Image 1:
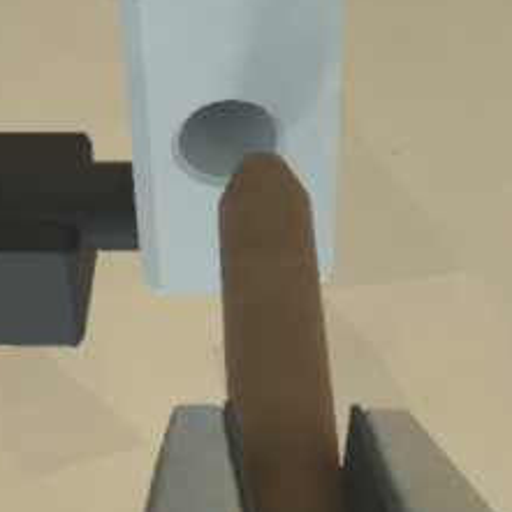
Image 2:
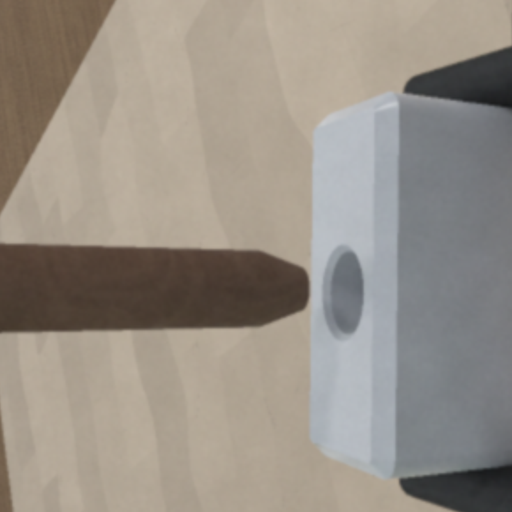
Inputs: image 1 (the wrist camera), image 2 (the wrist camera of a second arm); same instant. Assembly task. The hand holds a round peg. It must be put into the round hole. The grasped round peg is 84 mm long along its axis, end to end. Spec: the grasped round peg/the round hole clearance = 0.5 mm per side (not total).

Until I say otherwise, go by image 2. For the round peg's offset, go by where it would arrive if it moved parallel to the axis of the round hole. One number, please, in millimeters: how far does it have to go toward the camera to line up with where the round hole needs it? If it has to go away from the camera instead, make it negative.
+3.1 mm

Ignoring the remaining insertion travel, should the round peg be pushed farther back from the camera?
No.

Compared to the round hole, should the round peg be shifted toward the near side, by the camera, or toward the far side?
Toward the near side, 3.1 mm.
